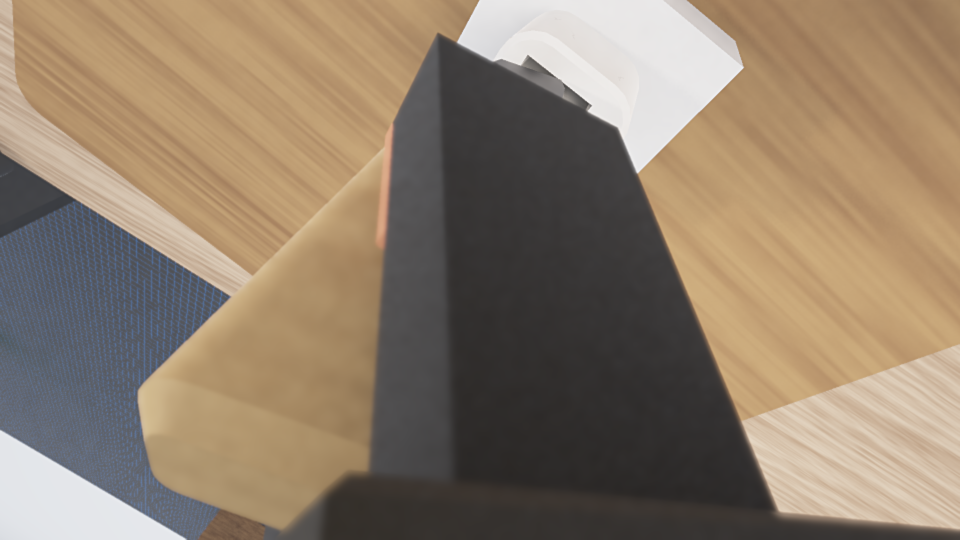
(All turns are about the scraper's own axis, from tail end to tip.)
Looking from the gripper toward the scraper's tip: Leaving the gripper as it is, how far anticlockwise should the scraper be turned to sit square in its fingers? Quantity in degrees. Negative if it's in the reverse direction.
-16
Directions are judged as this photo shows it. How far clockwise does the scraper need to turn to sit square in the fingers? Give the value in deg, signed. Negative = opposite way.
16
